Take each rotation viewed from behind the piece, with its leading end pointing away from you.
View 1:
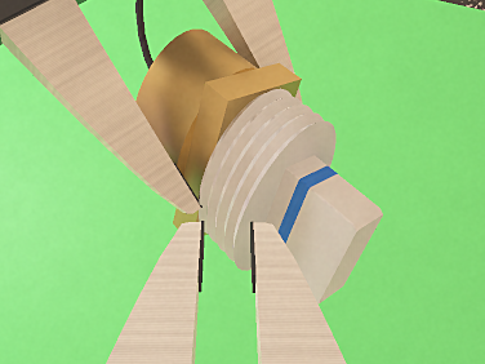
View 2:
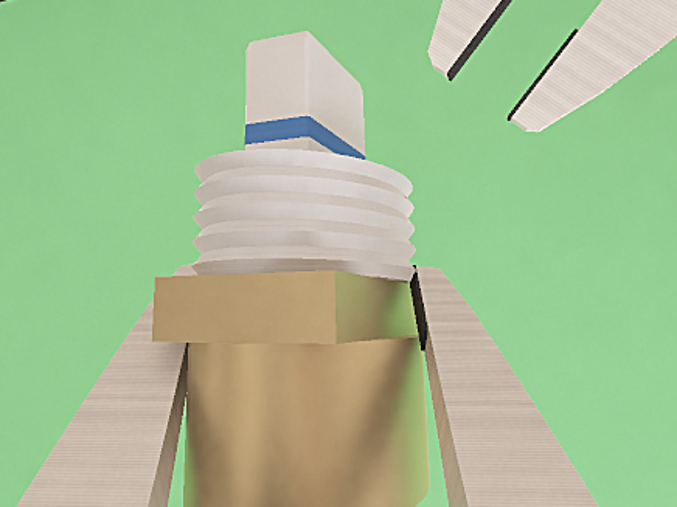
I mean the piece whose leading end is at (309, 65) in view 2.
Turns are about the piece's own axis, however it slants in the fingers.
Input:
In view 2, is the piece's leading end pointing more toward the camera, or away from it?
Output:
Away
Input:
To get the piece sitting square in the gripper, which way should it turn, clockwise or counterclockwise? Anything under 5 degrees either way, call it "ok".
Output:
Clockwise
